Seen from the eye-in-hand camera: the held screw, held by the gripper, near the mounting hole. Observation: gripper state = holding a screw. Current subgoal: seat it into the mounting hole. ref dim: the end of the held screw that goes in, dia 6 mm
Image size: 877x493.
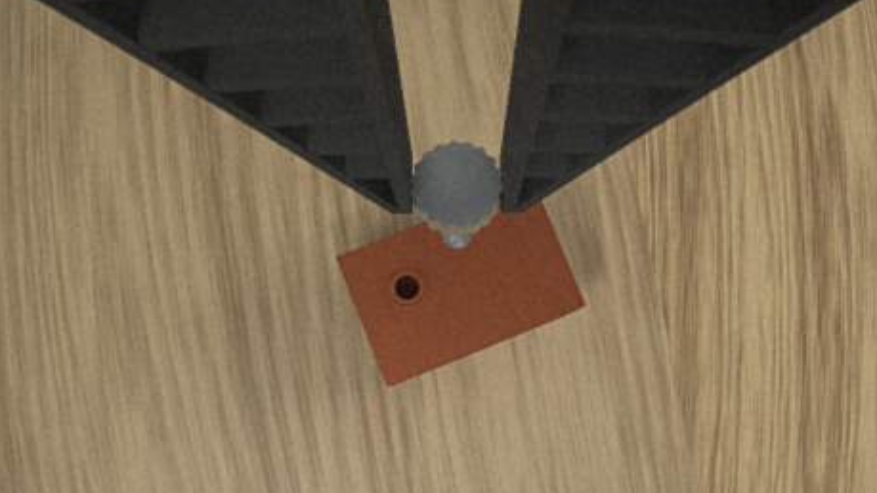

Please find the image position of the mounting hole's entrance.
[407, 287]
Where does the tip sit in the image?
[457, 233]
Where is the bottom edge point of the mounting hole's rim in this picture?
[407, 299]
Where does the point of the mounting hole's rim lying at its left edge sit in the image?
[394, 287]
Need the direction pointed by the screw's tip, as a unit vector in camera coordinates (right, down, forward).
[0.01, 0.16, 0.99]
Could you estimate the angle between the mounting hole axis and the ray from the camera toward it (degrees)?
7
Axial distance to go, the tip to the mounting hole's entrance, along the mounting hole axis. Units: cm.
Hard to tell when looking along the axis: roughly 7.70 to 10.00 cm. A side view would settle it.
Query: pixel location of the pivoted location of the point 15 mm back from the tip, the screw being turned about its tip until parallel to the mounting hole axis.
[459, 216]
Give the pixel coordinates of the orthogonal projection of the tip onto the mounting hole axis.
[391, 236]
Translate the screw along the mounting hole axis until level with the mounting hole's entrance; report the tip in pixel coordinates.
[449, 285]
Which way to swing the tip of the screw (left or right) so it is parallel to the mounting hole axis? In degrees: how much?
2° left
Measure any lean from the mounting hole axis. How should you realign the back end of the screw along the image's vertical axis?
Tilt it down
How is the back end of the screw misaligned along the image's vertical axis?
Tilted up
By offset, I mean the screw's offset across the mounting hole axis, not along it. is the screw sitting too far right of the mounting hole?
yes
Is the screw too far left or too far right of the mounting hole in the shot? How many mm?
Right, 12.6 mm
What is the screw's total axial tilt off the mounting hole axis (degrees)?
4
